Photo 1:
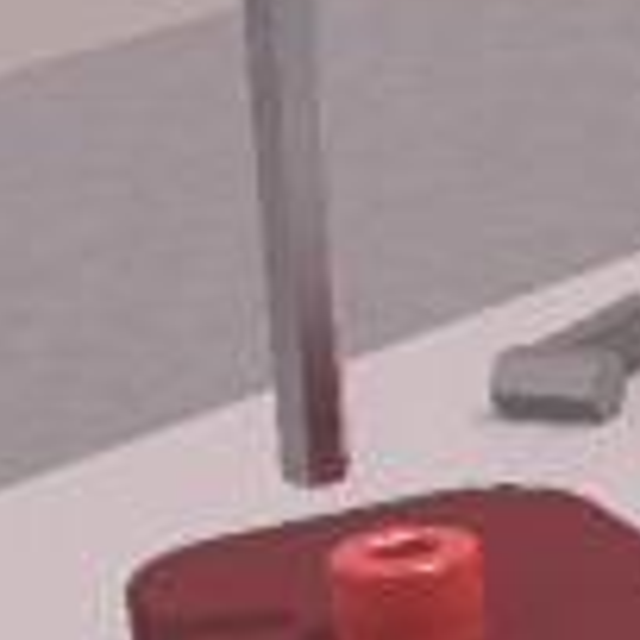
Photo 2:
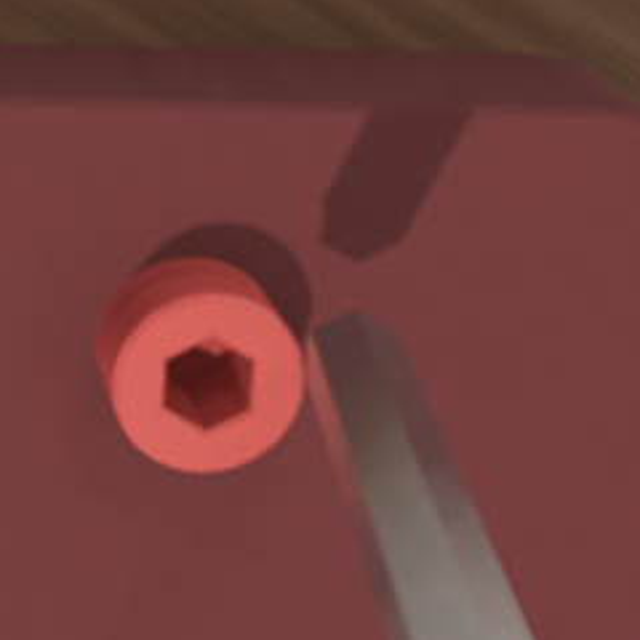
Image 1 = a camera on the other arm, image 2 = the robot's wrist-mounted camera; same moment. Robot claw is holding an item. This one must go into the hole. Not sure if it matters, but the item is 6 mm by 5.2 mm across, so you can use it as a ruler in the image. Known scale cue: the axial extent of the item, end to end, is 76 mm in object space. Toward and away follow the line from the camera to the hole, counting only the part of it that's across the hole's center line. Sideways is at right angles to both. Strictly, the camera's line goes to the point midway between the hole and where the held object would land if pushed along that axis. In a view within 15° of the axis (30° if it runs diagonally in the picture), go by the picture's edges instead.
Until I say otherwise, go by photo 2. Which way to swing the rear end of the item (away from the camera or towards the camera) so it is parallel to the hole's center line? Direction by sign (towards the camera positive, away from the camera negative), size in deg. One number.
-4

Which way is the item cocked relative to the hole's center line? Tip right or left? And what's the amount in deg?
Right, 6°

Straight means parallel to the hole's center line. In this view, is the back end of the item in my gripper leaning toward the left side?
Yes

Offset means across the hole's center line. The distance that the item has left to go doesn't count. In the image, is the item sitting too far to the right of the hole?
Yes
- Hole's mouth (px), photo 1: (402, 547)
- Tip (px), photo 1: (316, 476)
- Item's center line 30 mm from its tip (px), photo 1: (288, 103)
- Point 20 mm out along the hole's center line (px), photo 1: (376, 296)
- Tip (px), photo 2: (351, 353)
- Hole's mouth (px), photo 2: (209, 386)
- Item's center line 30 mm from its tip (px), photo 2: (435, 581)
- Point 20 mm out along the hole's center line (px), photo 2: (283, 525)
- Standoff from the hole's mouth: 5.0 mm
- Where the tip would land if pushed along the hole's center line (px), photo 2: (330, 324)
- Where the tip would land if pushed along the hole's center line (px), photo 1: (323, 536)

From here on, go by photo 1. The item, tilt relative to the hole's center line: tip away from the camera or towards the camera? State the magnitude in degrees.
Away, 7°

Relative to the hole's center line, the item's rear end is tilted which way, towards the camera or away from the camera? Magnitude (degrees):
Towards, 7°
